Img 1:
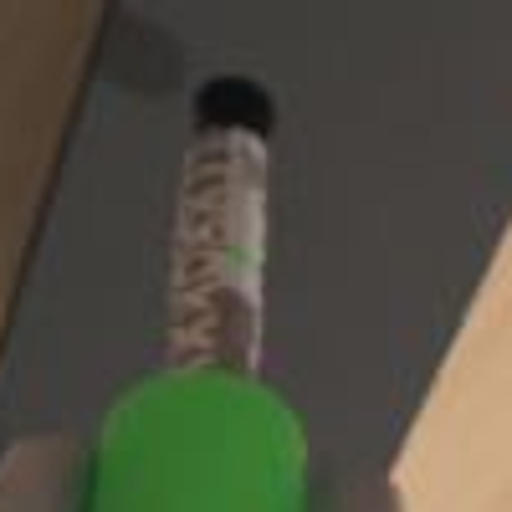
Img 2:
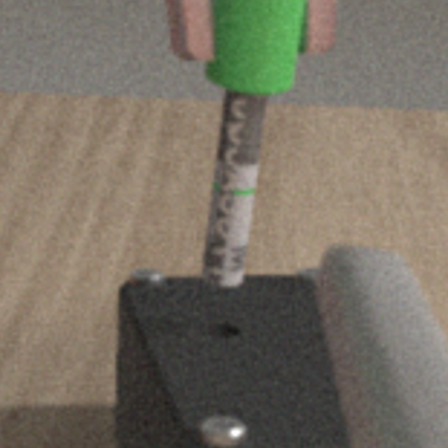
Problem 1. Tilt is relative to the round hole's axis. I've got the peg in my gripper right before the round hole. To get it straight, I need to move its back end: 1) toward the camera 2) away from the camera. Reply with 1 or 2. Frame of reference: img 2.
2
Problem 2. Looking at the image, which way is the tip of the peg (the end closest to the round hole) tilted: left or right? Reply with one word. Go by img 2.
left
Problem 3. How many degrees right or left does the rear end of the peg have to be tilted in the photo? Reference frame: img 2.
5° left.
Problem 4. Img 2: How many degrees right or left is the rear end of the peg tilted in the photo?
5° right.
